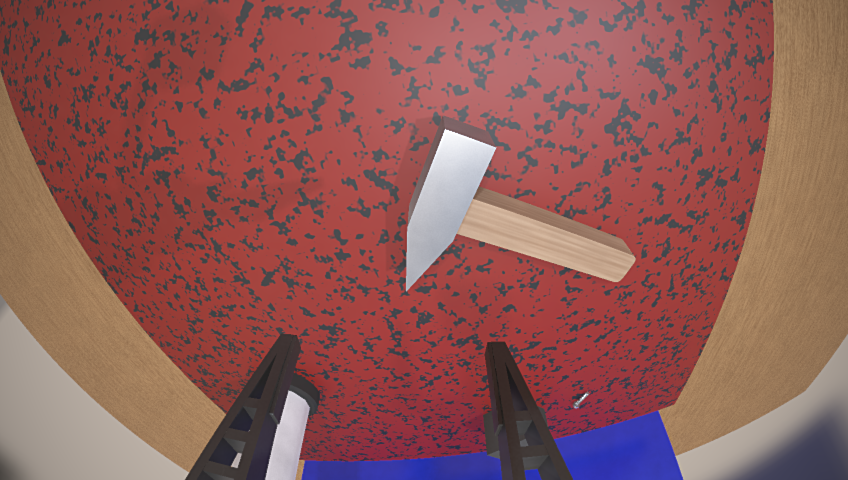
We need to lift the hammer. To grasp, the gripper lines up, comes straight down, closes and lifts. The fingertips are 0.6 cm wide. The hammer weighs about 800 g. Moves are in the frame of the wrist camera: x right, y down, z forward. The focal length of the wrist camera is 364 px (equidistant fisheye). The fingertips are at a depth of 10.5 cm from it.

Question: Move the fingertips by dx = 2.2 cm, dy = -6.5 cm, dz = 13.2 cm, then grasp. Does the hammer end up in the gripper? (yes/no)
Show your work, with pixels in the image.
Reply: Open fingertips: (399, 188) and (485, 190)
Their height above the table: 1.4 cm
Way in: clear.
The fingers overlap it by 1.8 cm from their tips.
Width at the pads: 3.4 cm
Once gripped, the pads press on it about 20° from head-on.
Weight: about 800 g
Center of mass: (449, 200), 0.7 cm horizontally from the middle of where it's gripped
The pads can hold that.
Answer: yes
